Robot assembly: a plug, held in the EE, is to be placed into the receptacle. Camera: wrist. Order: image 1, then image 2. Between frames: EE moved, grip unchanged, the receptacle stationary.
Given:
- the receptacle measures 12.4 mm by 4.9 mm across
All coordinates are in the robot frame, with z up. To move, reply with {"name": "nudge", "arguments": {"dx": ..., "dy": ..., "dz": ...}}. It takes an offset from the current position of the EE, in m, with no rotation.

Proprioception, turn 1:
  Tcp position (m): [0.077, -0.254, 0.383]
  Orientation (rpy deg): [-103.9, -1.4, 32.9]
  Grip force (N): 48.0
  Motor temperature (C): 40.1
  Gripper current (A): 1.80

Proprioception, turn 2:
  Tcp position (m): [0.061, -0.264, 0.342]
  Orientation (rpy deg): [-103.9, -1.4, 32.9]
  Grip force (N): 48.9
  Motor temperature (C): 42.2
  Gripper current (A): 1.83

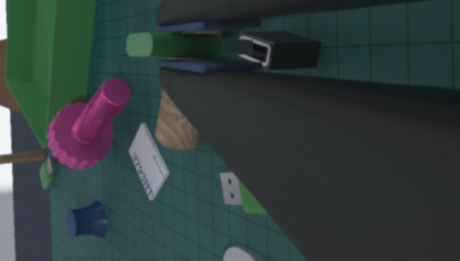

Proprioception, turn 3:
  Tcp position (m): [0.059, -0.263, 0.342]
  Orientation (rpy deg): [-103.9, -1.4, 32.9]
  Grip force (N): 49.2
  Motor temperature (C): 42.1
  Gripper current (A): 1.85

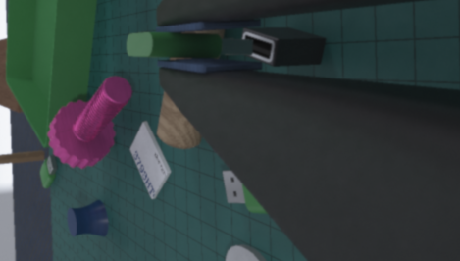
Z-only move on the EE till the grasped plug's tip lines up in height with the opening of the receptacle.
{"name": "nudge", "arguments": {"dx": 0.000, "dy": 0.000, "dz": -0.007}}
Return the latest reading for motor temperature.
42.1 C
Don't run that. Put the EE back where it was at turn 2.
{"name": "nudge", "arguments": {"dx": 0.002, "dy": -0.001, "dz": 0.000}}
